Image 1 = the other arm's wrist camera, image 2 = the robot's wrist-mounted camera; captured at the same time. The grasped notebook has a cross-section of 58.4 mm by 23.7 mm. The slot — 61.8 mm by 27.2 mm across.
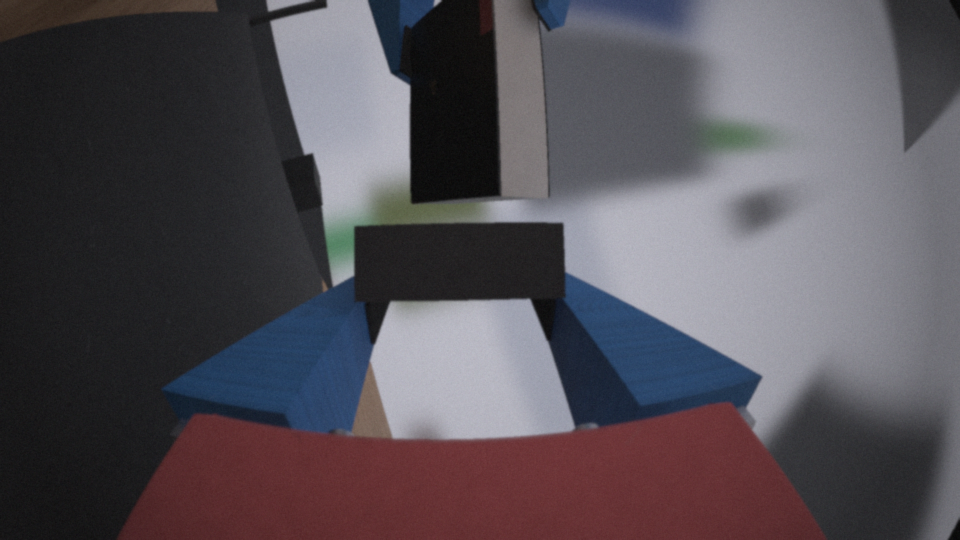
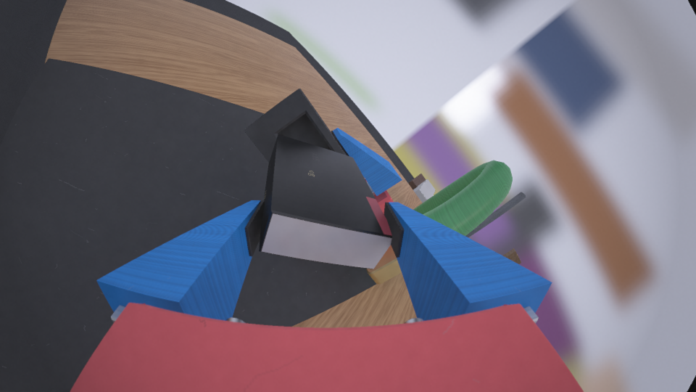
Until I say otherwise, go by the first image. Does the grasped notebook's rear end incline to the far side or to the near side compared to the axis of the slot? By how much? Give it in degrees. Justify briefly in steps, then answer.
Tip at [472, 200]
50 mm back along its center line: [469, 80]
If it were straight, that would be at [469, 89]
The difference has a component of 10.8 px to the near side
At about 1.22 px/mm, that's 10.8 / 1.22 = 8.9 mm
Its rear end leans asin(8.9 / 50) = 10° that way, so its tip points to the far side
So: near side, 10°

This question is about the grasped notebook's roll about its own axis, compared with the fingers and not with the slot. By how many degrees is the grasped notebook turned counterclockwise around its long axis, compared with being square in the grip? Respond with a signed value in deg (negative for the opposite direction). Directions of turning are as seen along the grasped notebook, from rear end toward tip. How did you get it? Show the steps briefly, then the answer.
Across its tip, its midline runs from [447, 200] to [493, 201]
Square in the fingers, that would run from [455, 200] to [486, 201]
So it's rolled about 21° clockwise
So: -21

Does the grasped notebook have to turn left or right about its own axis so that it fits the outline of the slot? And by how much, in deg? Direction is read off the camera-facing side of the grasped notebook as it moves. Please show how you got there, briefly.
Across its tip, its midline runs from [447, 200] to [493, 201]
Matched to the slot, that would run from [443, 201] to [500, 200]
So it's rolled about 35° right
So: left, 35°

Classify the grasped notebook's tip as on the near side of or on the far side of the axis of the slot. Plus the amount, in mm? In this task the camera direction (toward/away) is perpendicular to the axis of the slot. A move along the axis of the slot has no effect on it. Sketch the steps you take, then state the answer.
The first image: tip at [472, 200], slot at [475, 240]
The second image: tip at [311, 159], slot at [313, 155]
Let g be the gap along the axis, d the offset away from the first image's camera, and s the offset to the right in the first image
s ≈ -1.2 mm
In the first image it looks 15.5 mm out along the axis: 0.99 g - 0.11 d = 15.5
In the second image it looks 3.5 mm out along the axis: 0.27 g - 0.81 d - 0.53 s = 3.5
Solving: g = 15.9 mm, d = 1.7 mm
So: far side, 1.7 mm

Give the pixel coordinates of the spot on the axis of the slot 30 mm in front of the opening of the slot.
[474, 164]

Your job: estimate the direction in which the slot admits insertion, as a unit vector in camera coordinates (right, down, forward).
[0.02, 1.00, -0.02]

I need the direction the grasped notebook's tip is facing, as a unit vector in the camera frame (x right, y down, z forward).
[0.02, 0.99, 0.15]

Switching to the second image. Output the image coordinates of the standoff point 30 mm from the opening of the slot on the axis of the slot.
[313, 166]

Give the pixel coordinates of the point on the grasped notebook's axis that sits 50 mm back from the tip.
[318, 197]

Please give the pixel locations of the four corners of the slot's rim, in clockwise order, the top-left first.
[277, 134], [305, 113], [348, 175], [321, 192]

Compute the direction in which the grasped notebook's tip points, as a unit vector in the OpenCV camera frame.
[-0.19, -0.55, 0.82]

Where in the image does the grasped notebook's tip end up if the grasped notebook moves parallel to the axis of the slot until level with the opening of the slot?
[311, 154]

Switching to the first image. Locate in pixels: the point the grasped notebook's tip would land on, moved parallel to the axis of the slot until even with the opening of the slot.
[472, 241]

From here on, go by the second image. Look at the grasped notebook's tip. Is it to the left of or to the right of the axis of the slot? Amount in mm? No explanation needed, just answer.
left, 1.9 mm

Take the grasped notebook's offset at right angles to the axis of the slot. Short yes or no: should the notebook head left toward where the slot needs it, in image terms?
No
